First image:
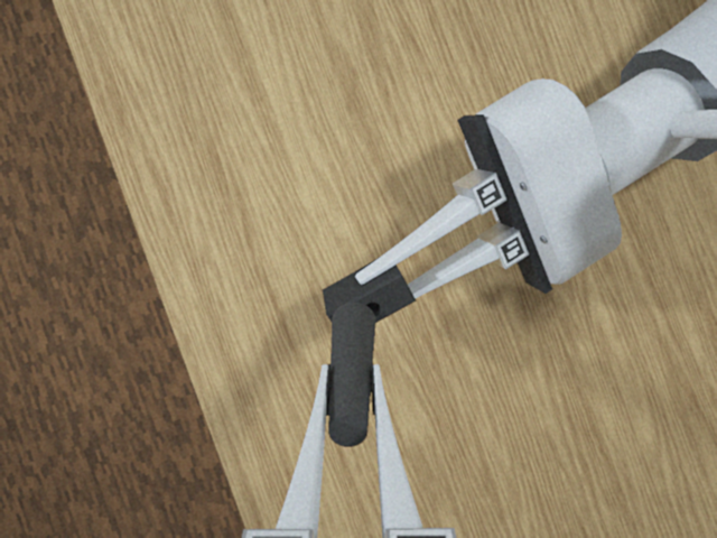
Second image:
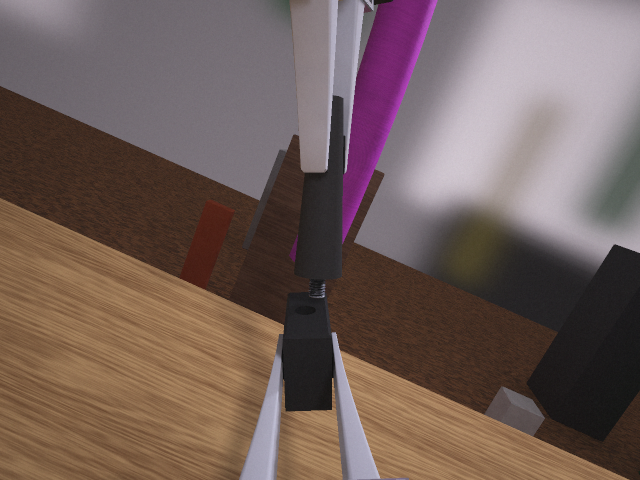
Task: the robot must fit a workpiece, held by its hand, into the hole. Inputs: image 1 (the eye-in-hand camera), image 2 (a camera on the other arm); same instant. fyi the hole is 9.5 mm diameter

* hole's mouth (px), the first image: (372, 310)
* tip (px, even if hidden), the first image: (354, 312)
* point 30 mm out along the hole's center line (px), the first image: (382, 337)
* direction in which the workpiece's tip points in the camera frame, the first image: [0.02, -0.36, 0.93]
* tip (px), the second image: (316, 296)
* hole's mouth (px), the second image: (305, 310)
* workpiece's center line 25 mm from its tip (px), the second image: (319, 243)
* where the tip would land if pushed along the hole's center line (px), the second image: (316, 302)
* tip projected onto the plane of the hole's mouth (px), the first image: (353, 310)
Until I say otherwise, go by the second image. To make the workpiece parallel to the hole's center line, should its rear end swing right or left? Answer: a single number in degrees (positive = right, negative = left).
-4
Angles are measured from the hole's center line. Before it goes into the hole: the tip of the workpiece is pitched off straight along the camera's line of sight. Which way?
Toward the lens
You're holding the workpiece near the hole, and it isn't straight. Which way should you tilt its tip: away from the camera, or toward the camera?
away
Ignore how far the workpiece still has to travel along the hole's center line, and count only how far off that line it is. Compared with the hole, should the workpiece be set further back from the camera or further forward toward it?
Further forward
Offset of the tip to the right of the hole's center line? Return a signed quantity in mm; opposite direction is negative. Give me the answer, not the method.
5.2
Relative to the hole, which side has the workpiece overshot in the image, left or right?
Right
